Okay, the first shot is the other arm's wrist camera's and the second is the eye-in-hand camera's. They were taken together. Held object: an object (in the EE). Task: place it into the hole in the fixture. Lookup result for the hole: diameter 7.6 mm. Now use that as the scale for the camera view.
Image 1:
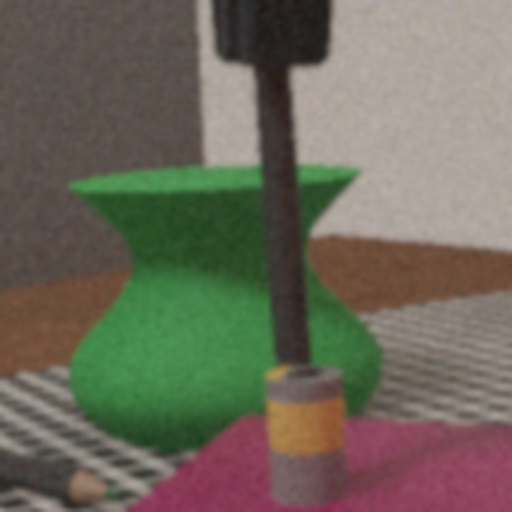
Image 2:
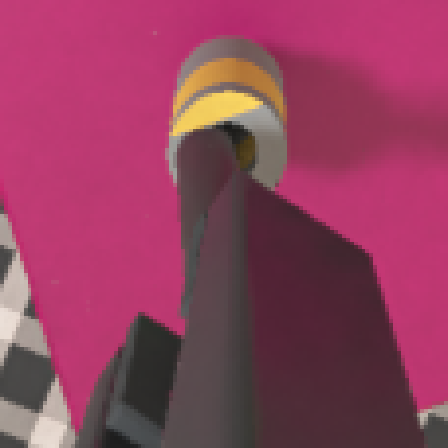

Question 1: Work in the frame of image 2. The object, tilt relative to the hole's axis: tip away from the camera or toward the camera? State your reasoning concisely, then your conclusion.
If it were straight, the object would be seen about 19° from end-on
It's seen about 14° from end-on
Its tail end leans 19 - 14 = 5° toward the camera, so its tip points away from the camera
Final answer: away
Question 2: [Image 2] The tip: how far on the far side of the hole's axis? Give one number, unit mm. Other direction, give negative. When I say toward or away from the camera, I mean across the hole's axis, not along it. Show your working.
Image 2: tip at (205, 156), hole at (227, 152)
Image 1: tip at (294, 365), hole at (304, 374)
Let g be the gap along the axis, d the offset away from image 2's camera, and s the offset to the right in image 2
s ≈ -2.7 mm
In image 2 it looks 0.4 mm out along the axis: 0.33 g + 0.95 d + 0.02 s = 0.4
In image 1 it looks 1.7 mm out along the axis: 0.97 g - 0.14 d + 0.18 s = 1.7
Solving: g = 2.2 mm, d = -0.3 mm
Final answer: -0.3
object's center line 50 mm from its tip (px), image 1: (274, 102)
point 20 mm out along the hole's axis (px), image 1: (299, 271)
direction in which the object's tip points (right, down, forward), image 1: [0.07, 0.98, 0.18]
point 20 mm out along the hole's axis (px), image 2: (225, 215)
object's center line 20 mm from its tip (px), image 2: (211, 203)
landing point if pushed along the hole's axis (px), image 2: (205, 149)
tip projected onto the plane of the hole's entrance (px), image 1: (294, 376)
